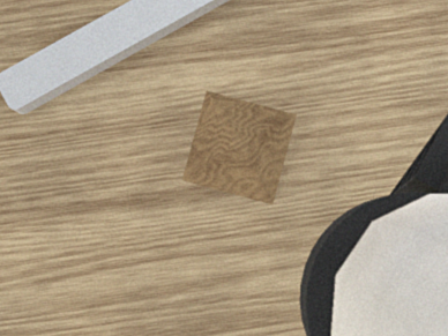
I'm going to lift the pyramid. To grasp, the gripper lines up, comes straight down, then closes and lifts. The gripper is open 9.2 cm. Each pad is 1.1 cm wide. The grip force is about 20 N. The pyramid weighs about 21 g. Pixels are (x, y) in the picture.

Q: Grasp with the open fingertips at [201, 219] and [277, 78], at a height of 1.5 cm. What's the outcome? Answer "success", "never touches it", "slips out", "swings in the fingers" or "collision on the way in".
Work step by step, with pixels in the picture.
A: Way in: clear.
The fingers overlap it by 1.3 cm from their tips.
They meet a corner or a slope.
That's too steep for friction to hold.
Answer: slips out
